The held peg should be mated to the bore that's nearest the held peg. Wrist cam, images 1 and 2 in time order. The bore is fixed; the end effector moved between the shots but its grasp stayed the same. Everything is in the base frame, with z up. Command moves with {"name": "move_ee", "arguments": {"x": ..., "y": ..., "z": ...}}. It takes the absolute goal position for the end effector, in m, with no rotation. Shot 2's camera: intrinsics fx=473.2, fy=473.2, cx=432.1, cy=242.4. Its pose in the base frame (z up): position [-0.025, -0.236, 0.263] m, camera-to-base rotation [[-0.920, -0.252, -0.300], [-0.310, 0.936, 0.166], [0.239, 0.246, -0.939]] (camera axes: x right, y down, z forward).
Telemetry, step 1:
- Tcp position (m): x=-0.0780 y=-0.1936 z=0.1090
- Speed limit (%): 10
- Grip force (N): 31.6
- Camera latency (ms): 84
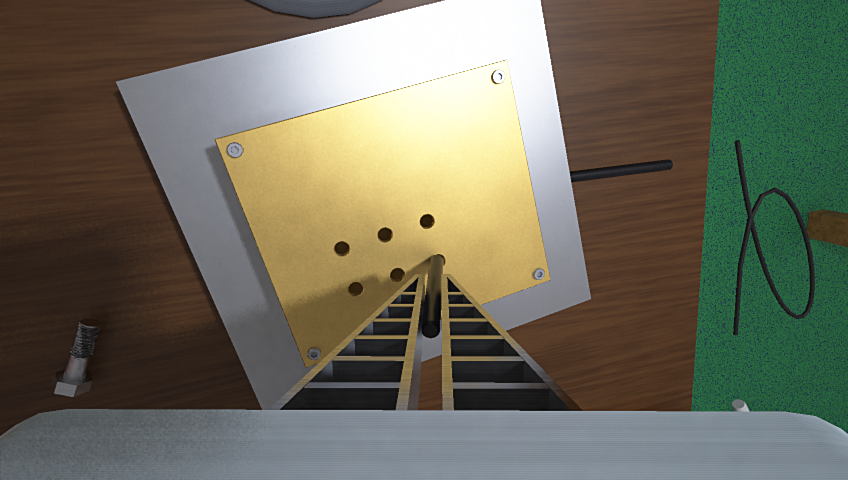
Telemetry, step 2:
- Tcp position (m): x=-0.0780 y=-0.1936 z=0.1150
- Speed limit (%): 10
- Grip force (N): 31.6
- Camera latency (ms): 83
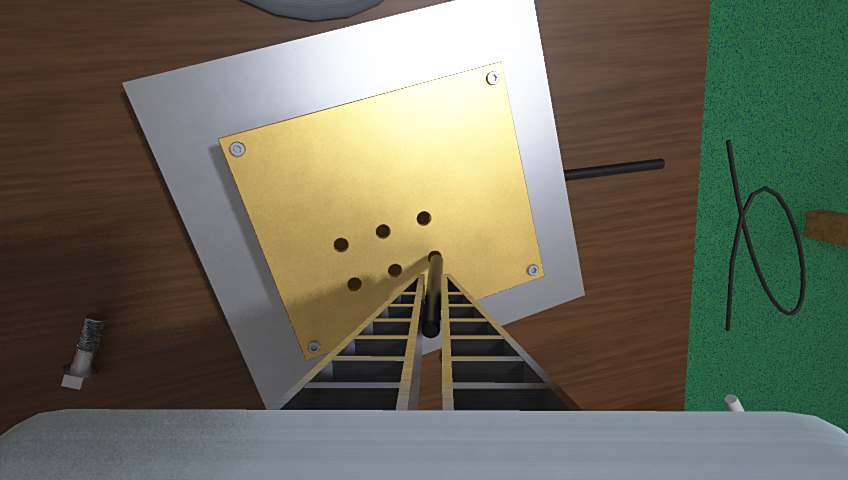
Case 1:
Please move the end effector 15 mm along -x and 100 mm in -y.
{"name": "move_ee", "arguments": {"x": -0.0930, "y": -0.2936, "z": 0.1150}}
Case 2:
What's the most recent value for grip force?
31.6 N
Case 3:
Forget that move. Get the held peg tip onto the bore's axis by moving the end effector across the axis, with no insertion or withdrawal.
{"name": "move_ee", "arguments": {"x": -0.0790, "y": -0.1932, "z": 0.1150}}
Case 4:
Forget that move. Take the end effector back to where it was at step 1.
{"name": "move_ee", "arguments": {"x": -0.0780, "y": -0.1936, "z": 0.1090}}
